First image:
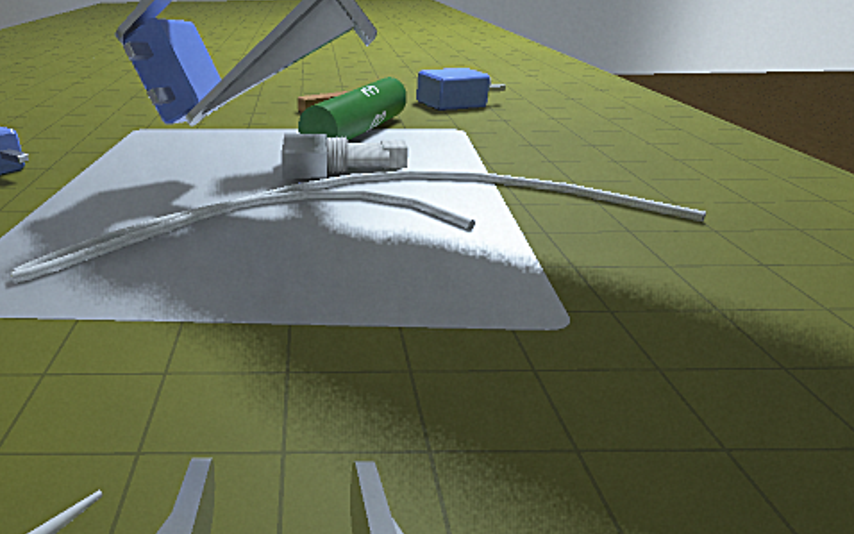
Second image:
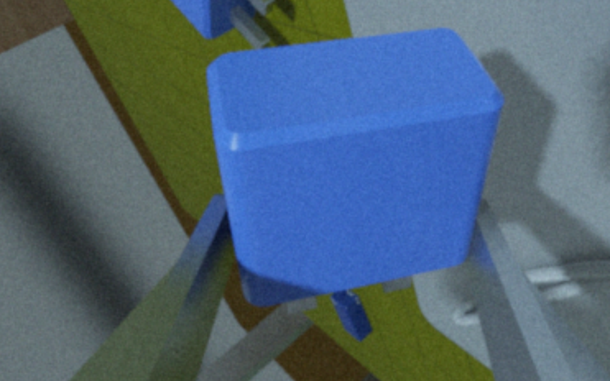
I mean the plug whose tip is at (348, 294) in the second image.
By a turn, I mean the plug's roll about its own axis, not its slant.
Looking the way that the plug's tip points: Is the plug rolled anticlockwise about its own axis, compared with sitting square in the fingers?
Yes
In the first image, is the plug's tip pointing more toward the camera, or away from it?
Toward
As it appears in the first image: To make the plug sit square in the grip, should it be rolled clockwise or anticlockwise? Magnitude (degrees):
Anticlockwise, 15.0°
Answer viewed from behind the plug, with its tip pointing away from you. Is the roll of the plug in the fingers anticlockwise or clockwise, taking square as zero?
Anticlockwise
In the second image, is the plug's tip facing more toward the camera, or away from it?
Away
